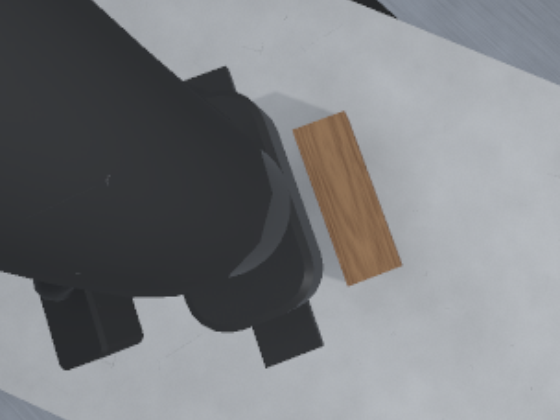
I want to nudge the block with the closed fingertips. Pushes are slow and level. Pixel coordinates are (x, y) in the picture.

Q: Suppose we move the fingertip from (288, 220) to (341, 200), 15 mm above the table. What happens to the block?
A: It slides along with almost no turn.
